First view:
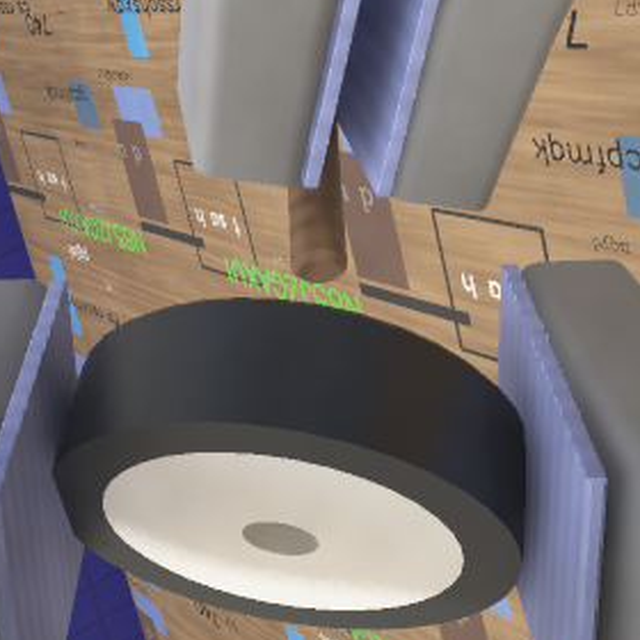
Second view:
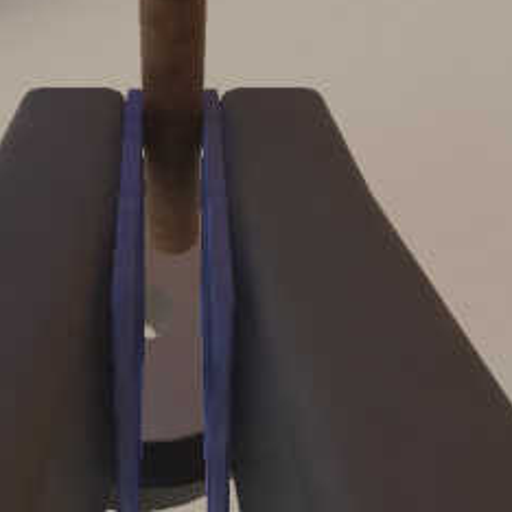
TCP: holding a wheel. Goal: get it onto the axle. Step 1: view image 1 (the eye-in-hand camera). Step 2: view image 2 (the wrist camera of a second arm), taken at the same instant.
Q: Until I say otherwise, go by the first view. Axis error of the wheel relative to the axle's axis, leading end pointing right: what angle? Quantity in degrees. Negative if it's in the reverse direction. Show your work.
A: Leading end at [300, 417]
10 mm back along its center line: [280, 535]
If it were straight, that would be at [305, 537]
The difference has a component of 25.0 px left
At about 13.27 px/mm, that's 25.0 / 13.27 = 1.9 mm
Its tail end leans asin(1.9 / 10) = 11° that way, so its leading end points right
=> 11
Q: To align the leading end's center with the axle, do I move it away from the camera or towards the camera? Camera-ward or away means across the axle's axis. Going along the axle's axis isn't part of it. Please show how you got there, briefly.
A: The first view: leading end at [300, 417], axle at [319, 272]
The second view: leading end at [148, 310], axle at [172, 234]
Let g be the gap along the axis, d the offset away from the first view's camera, and s the offset to the right in the first view
s ≈ -2.2 mm
In the first view it looks 11.5 mm out along the axis: 0.83 g + 0.56 d + 0.01 s = 11.5
In the second view it looks 7.9 mm out along the axis: 0.46 g - 0.85 d + 0.25 s = 7.9
Solving: g = 15.1 mm, d = -1.8 mm
=> Away
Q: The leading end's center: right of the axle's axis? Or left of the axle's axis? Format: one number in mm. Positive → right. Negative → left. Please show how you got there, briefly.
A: Leading end at [300, 417], axle at [319, 272]
Gap along the axis ≈ 15.0 mm
Pushed straight on, it lands at [294, 261]
Its miss has a component of 24.7 px left
Scale that way ≈ 11.36 px/mm
Offset = 24.7 / 11.36 = 2.2 mm
=> -2.2
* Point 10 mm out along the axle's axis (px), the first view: [325, 371]
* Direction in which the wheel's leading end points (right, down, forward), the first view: [0.17, -0.77, 0.62]
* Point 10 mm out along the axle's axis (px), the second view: [172, 280]
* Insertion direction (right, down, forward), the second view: [0.00, -0.63, -0.78]
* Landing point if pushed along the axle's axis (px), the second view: [146, 245]
